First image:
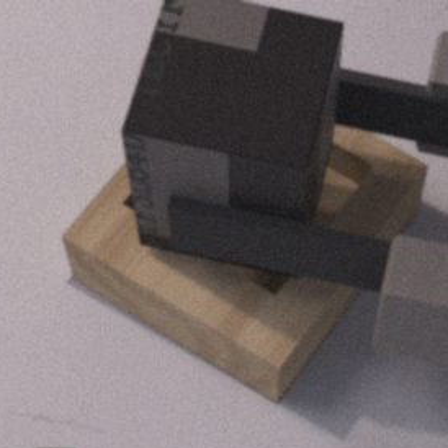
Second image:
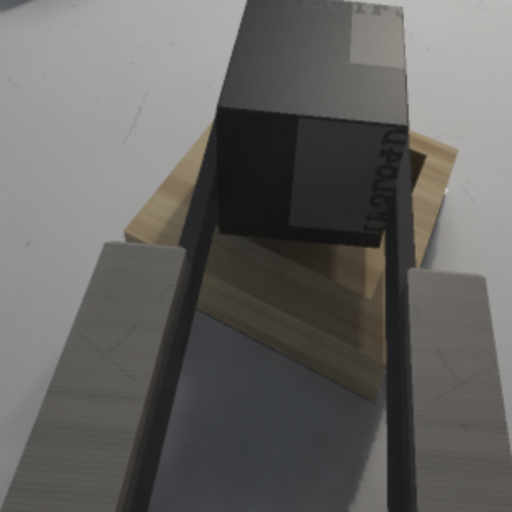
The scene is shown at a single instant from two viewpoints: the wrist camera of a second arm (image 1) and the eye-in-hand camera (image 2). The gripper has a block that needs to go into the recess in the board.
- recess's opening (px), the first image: x=249, y=184
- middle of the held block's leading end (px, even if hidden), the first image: x=238, y=195
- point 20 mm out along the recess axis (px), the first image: x=249, y=129
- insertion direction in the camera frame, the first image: [-0.07, 0.35, 0.94]
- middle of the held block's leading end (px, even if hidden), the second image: x=307, y=173
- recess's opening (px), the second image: x=324, y=184
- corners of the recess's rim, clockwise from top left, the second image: x=289, y=98, x=427, y=155, x=371, y=299, x=205, y=219
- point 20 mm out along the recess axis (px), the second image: x=331, y=131
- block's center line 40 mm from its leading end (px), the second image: x=320, y=54
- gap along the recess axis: 1.6 mm
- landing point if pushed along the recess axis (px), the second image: x=306, y=177
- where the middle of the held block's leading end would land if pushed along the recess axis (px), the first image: x=238, y=199

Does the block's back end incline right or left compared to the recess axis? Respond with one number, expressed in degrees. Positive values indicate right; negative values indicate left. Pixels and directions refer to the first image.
0

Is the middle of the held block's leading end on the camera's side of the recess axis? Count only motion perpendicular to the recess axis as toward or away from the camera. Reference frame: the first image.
yes

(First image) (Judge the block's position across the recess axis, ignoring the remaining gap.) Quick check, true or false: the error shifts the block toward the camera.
True

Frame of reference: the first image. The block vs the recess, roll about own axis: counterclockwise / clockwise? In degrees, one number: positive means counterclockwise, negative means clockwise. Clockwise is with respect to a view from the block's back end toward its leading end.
+21

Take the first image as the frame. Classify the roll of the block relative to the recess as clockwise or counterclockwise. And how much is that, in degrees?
counterclockwise, 21°

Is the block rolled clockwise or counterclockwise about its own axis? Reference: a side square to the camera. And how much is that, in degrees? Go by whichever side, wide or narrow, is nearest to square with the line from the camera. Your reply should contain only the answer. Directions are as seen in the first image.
clockwise, 14°

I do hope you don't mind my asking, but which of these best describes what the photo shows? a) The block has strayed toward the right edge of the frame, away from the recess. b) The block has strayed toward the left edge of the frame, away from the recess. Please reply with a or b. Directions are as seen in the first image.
b

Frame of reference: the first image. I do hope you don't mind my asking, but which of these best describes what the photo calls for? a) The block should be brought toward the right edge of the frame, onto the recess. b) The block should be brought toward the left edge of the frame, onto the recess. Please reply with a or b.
a
